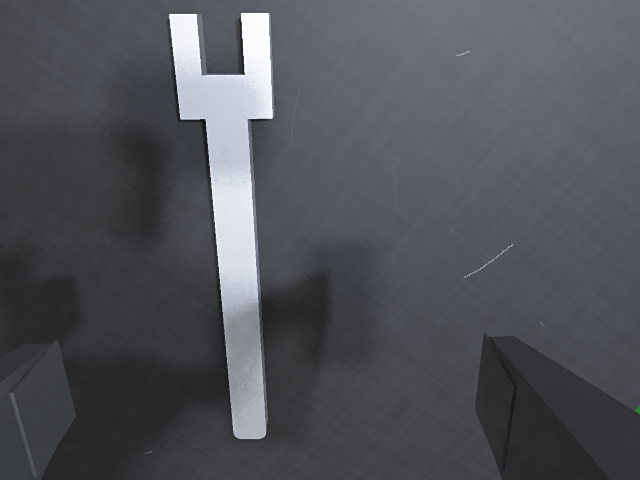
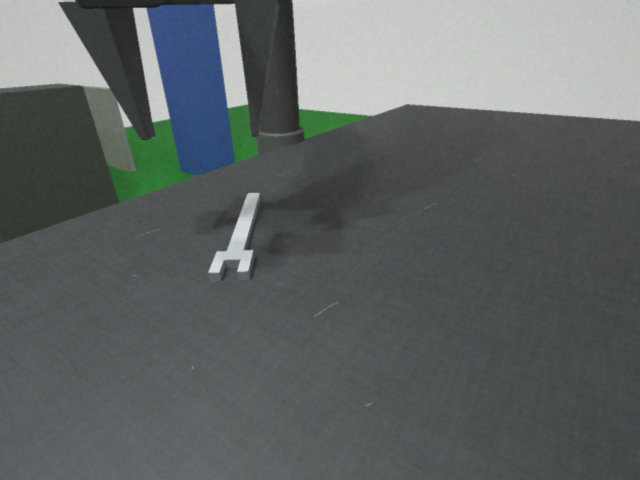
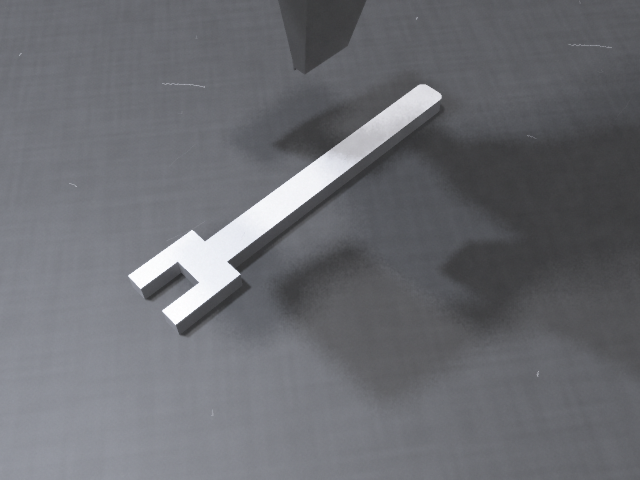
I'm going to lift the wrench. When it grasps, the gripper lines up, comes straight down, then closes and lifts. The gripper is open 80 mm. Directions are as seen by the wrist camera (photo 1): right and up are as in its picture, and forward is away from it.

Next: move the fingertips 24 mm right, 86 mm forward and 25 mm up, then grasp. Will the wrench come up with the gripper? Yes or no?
No

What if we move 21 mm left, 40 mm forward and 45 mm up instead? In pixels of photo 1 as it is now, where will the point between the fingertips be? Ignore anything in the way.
(209, 171)

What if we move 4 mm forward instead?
(274, 370)

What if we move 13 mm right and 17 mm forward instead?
(337, 356)
